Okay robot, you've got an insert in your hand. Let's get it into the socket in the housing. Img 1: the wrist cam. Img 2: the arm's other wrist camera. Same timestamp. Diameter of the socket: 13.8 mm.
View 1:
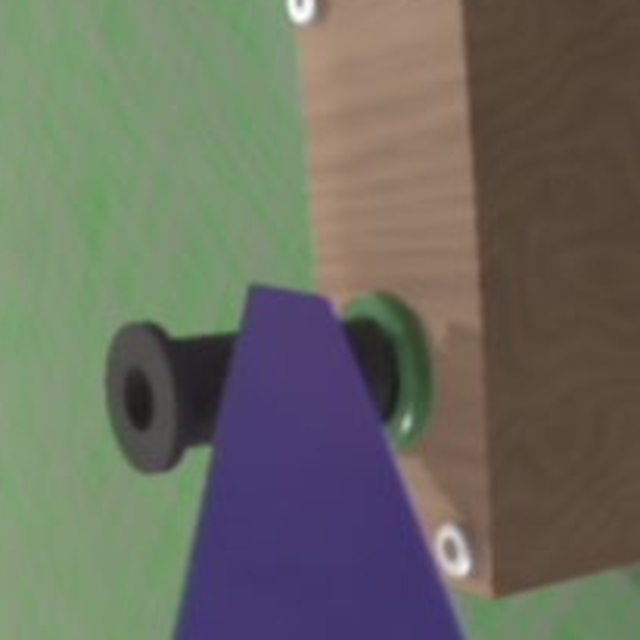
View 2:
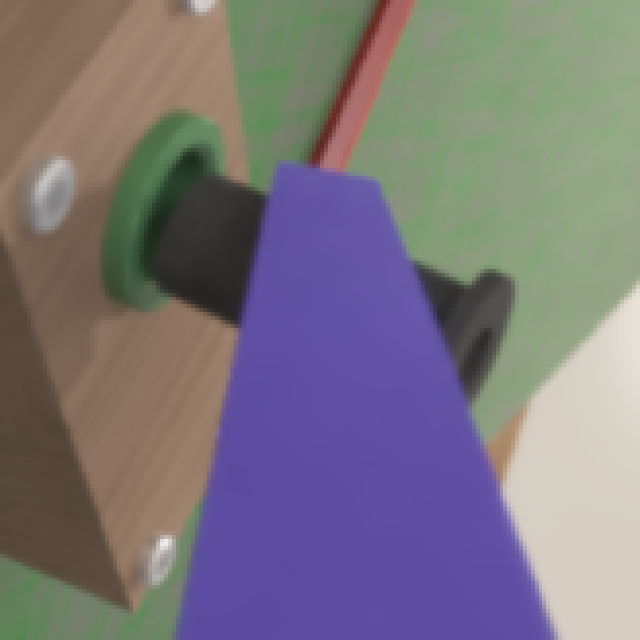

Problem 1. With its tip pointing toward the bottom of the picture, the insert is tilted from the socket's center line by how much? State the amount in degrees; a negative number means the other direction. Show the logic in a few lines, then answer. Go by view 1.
Tip at [359, 370]
30 mm back along its center line: [146, 397]
If it were straight, that would be at [137, 401]
The difference has a component of 2.0 px toward the top of the picture
At about 8.67 px/mm, that's 2.0 / 8.67 = 0.2 mm
Its tail end leans asin(0.2 / 30) = 0° that way
Answer: 0
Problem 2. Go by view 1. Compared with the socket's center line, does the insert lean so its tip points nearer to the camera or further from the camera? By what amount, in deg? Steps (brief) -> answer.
Tip at [359, 370]
30 mm back along its center line: [146, 397]
If it were straight, that would be at [137, 401]
The difference has a component of 8.4 px nearer to the camera
At about 3.14 px/mm, that's 8.4 / 3.14 = 2.7 mm
Its tail end leans asin(2.7 / 30) = 5° that way, so its tip points further from the camera
Answer: Further, 5 degrees
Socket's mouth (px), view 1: [367, 372]
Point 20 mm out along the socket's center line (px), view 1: [225, 392]
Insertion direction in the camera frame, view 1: [0.88, -0.15, 0.44]
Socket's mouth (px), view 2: [180, 217]
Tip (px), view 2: [191, 233]
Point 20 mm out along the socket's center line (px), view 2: [365, 282]
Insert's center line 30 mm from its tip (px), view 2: [462, 359]
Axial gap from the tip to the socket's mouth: 1.7 mm
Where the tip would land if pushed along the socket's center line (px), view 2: [176, 228]
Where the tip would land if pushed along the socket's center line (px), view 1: [370, 368]
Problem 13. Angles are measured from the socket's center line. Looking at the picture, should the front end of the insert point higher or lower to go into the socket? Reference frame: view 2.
lower
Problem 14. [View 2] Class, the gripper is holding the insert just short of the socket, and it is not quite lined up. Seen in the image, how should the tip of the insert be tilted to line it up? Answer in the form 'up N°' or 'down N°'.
down 5°
